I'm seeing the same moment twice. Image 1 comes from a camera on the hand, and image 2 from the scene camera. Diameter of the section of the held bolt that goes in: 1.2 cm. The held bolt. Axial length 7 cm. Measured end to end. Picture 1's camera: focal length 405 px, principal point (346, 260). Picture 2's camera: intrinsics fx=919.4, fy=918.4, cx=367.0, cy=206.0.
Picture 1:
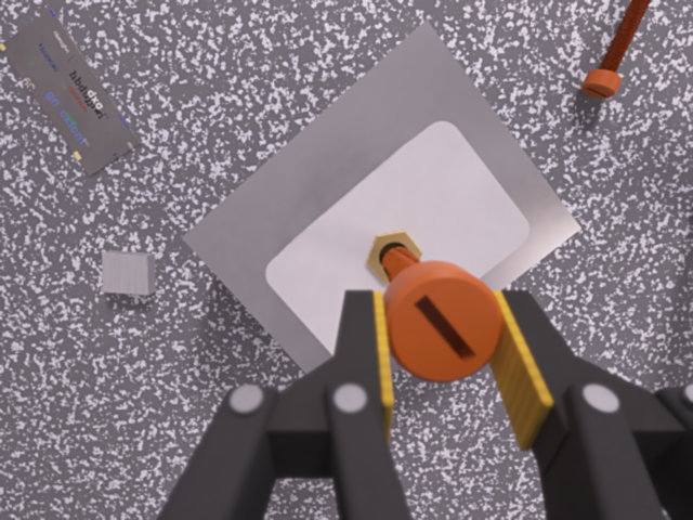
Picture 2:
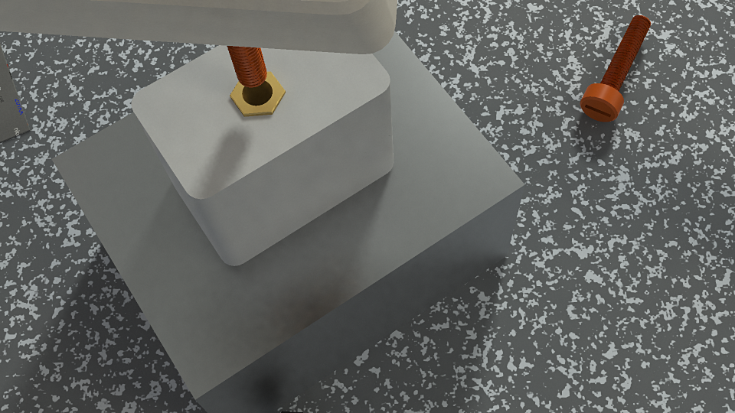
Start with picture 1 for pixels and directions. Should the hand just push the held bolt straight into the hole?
Yes. It's lined up and straight, so slide it straight in.

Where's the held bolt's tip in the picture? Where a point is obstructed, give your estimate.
(398, 263)

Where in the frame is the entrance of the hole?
(394, 257)

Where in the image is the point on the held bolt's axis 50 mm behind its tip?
(425, 301)

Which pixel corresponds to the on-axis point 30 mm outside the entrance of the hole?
(405, 273)

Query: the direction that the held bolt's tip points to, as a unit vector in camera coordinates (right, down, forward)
[0.00, -0.17, 0.98]

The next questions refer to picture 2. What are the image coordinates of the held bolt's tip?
(252, 75)

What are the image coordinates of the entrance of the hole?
(257, 92)

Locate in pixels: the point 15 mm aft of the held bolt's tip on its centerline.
(245, 53)

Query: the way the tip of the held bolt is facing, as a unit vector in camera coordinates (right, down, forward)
[0.05, 0.42, 0.91]

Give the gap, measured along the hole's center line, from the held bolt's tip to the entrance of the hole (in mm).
12.5 mm

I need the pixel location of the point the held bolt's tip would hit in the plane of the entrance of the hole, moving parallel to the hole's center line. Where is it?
(257, 92)

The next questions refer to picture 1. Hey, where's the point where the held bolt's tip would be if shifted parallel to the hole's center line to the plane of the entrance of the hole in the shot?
(394, 257)
